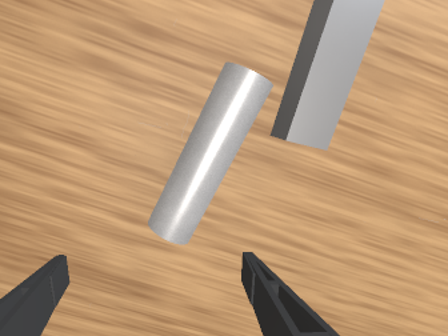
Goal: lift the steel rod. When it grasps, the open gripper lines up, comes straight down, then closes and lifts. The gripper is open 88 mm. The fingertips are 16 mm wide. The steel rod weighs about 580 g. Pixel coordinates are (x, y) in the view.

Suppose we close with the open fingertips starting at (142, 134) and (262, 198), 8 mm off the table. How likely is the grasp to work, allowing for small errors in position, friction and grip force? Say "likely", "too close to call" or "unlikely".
likely
